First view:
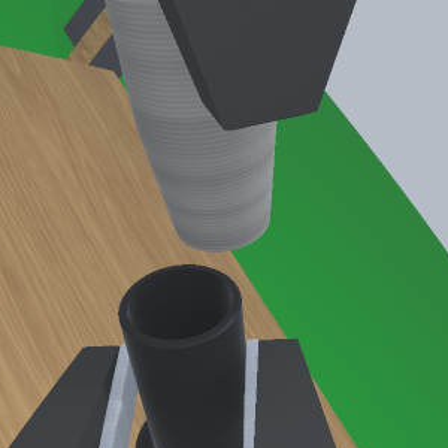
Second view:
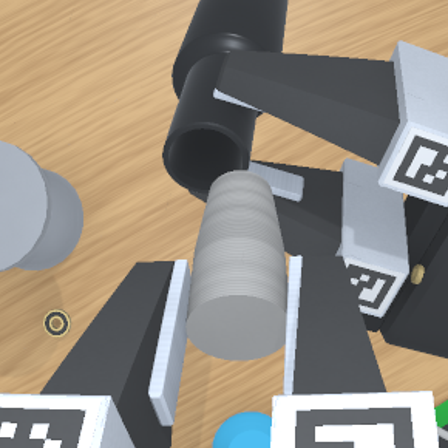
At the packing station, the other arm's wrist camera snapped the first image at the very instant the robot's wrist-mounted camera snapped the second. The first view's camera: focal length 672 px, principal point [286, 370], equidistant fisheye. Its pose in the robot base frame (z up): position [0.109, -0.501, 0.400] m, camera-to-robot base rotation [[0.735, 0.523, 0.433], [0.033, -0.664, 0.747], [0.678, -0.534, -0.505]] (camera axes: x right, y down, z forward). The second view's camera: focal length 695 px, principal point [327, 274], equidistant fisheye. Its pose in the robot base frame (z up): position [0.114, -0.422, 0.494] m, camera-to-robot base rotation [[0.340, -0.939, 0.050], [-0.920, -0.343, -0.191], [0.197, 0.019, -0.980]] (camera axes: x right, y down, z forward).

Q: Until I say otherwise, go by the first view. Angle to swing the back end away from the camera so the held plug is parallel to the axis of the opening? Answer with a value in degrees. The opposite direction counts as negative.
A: 5
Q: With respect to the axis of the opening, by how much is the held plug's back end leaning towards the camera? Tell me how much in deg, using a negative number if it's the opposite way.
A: 5
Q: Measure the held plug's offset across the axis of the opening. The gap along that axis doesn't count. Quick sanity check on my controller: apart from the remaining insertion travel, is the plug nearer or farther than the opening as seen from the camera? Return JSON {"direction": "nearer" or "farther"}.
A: {"direction": "nearer"}
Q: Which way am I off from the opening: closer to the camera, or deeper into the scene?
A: Closer to the camera.
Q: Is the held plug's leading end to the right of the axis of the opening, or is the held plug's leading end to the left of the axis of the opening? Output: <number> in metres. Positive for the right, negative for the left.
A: 0.0075
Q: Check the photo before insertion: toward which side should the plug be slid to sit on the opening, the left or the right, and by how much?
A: The left, 7.5 mm
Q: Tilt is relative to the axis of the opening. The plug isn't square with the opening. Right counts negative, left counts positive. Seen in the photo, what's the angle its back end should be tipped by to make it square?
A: -2°
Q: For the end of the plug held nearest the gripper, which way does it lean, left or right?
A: left
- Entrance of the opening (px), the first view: [179, 302]
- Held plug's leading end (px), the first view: [222, 220]
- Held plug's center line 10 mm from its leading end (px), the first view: [212, 154]
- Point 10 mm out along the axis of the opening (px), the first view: [170, 250]
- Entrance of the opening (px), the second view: [205, 160]
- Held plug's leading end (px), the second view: [240, 195]
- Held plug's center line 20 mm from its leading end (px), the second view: [239, 271]
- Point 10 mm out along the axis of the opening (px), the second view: [199, 187]
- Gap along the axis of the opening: 0.0203 m
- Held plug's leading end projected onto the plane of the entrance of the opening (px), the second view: [249, 137]
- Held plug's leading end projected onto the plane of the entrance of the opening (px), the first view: [234, 334]
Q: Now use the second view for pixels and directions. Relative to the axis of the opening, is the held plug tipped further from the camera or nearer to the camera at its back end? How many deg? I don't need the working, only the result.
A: 2° further
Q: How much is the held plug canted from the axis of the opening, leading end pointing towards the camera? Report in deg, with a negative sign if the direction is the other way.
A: 2
